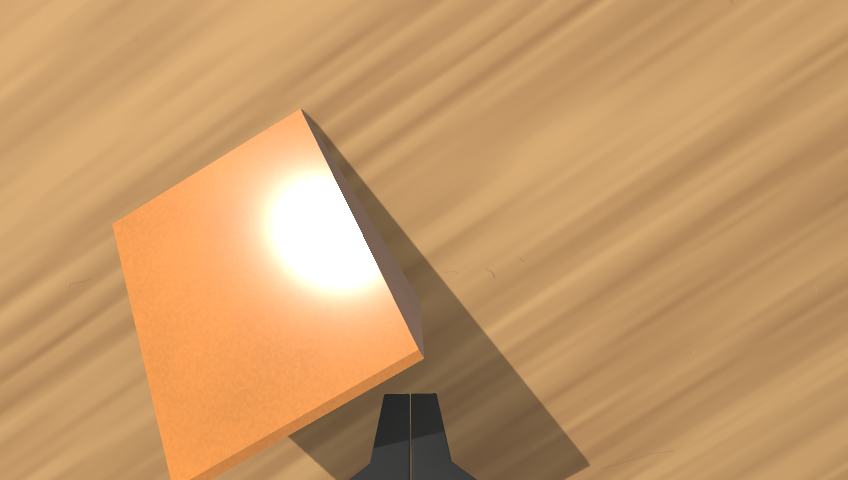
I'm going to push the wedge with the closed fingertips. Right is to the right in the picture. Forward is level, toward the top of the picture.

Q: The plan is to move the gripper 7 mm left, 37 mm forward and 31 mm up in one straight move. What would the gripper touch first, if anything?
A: The wedge

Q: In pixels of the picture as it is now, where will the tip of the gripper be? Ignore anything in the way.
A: (364, 299)

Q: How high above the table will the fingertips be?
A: 43 mm

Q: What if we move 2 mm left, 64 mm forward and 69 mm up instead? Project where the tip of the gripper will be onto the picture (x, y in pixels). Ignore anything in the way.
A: (373, 49)
